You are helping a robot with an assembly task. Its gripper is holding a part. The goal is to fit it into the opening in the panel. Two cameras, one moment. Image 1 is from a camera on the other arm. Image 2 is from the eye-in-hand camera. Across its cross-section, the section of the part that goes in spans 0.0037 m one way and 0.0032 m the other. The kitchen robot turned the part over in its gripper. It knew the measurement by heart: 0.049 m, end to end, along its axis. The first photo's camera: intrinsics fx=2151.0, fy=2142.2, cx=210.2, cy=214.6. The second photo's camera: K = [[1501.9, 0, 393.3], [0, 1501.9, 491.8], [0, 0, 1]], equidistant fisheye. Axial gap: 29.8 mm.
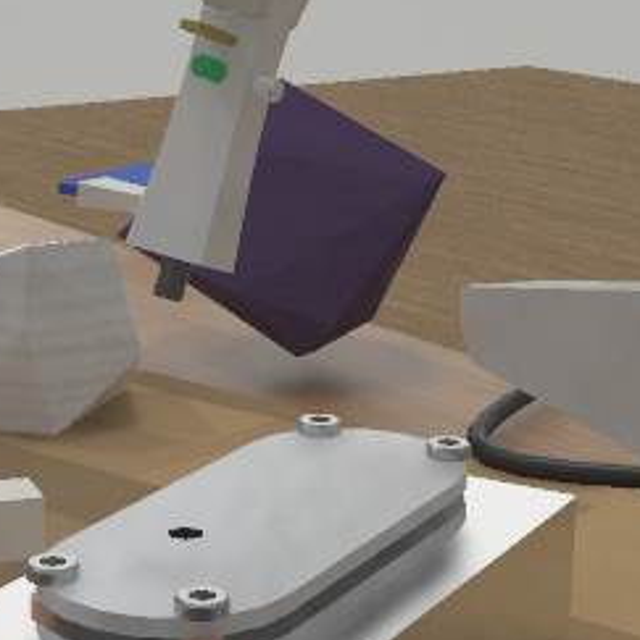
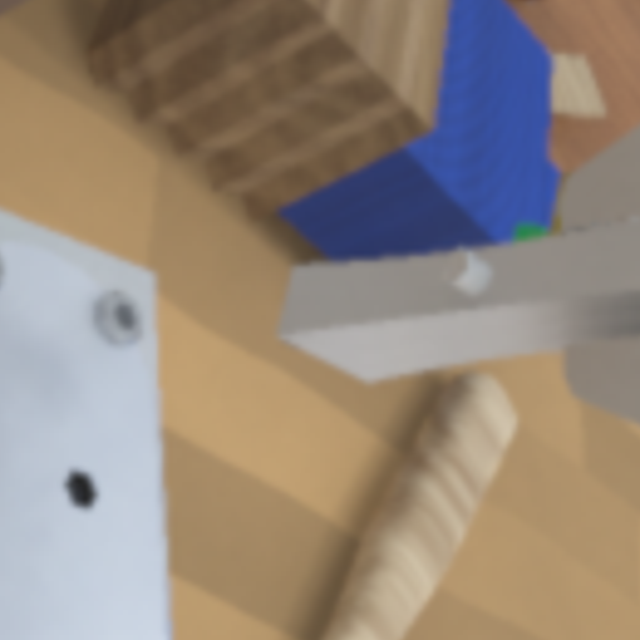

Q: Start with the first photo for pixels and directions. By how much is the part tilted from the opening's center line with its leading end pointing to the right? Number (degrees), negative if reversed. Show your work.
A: Leading end at [167, 298]
30 mm back along its center line: [239, 42]
If it were straight, that would be at [170, 33]
The difference has a component of 69.4 px to the right
At about 9.02 px/mm, that's 69.4 / 9.02 = 7.7 mm
Its rear end leans asin(7.7 / 30) = 15° that way, so its leading end points to the left
Answer: -15

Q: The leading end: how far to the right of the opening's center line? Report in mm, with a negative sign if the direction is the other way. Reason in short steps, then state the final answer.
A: Leading end at [167, 298], opening at [185, 533]
Gap along the axis ≈ 29.8 mm
Pushed straight in, it lands at [163, 549]
Its miss has a component of 21.4 px to the left
Scale that way ≈ 8.61 px/mm
Offset = 21.4 / 8.61 = 2.5 mm
Answer: -2.5

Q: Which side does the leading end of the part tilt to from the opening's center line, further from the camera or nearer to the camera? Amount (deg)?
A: 11 deg nearer

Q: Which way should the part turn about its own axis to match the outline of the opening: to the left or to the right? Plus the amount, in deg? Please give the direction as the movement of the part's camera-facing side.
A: Unclear from this view: probably between 14 deg left and 17 deg right. I'd look again from closer, or from another side.

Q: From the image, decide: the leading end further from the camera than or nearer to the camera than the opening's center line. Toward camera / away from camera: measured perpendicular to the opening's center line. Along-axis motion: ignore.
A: Nearer

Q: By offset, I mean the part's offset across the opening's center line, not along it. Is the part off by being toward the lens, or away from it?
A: Toward the lens, 5.7 mm.
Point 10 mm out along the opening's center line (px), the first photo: [186, 451]
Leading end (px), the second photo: [295, 329]
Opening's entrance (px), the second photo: [81, 489]
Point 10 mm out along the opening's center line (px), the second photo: [150, 460]
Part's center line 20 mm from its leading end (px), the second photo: [461, 307]
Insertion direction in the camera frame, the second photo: [-0.79, 0.27, 0.55]
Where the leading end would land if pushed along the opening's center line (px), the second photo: [74, 430]
